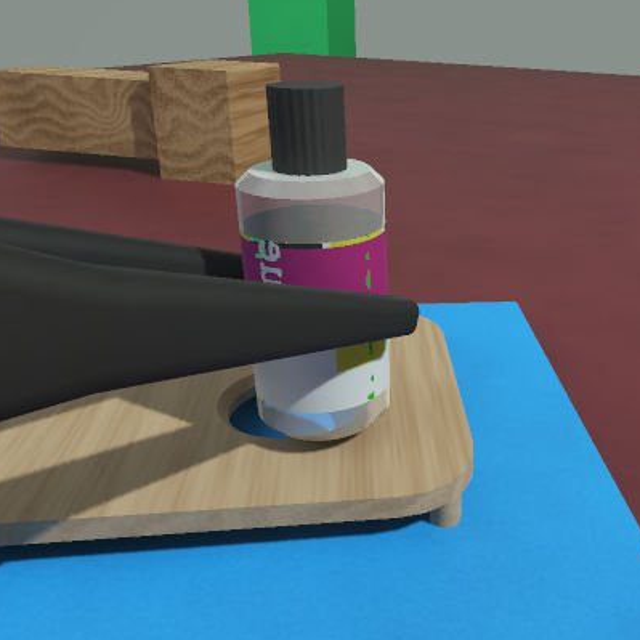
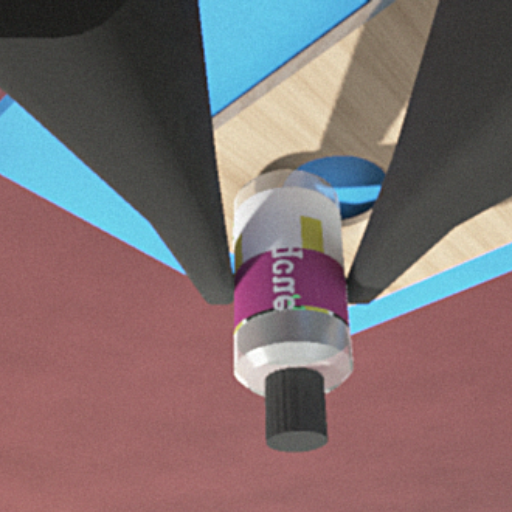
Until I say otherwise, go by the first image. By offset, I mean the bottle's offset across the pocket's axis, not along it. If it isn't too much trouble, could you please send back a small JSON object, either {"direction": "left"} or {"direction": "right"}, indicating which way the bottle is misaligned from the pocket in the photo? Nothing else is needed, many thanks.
{"direction": "right"}

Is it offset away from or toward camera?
Toward
